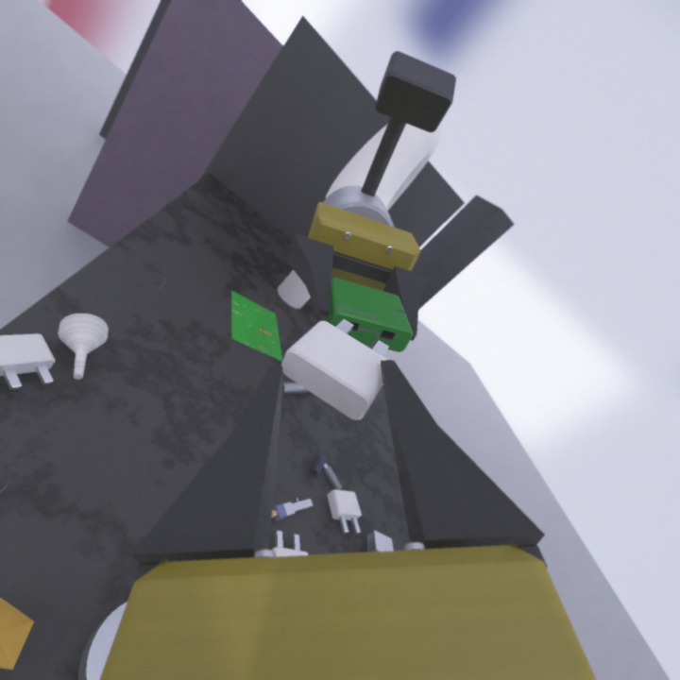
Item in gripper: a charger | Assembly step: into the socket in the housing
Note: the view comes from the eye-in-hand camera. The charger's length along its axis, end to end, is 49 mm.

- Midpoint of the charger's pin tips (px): (365, 334)
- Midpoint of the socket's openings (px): (369, 330)
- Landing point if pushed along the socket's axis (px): (363, 324)

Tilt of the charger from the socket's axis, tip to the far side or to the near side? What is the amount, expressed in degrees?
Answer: Far side, 13 degrees

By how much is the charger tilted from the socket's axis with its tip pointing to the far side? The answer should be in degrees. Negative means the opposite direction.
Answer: 13

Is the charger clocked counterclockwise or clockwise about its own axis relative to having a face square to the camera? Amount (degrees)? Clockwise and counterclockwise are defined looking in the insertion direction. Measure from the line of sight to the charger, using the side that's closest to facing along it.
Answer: Counterclockwise, 10 degrees

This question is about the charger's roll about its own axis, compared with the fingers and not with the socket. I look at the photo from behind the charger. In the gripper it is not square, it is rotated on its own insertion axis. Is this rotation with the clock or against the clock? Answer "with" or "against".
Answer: with

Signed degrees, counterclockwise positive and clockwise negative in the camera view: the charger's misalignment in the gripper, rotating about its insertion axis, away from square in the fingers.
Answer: -23°

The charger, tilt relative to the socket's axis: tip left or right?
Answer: Right

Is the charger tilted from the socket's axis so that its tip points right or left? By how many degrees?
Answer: Right, 26 degrees
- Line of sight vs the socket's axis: 36 degrees
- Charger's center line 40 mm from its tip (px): (332, 374)

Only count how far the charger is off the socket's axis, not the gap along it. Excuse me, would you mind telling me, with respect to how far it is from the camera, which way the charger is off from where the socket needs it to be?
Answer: Too near the camera

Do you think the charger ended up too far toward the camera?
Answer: Yes
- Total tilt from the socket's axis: 29 degrees
